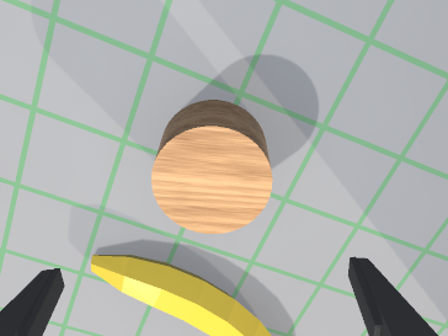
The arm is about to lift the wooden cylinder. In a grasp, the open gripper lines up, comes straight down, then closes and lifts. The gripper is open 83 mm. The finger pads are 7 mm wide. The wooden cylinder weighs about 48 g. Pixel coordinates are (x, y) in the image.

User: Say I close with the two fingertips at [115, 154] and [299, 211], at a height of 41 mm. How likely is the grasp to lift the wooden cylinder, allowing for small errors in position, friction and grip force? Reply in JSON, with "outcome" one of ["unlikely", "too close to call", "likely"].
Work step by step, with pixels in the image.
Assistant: Way in: clear.
Between the pads: nothing. They close 6 mm short of it.
Answer: {"outcome": "unlikely"}
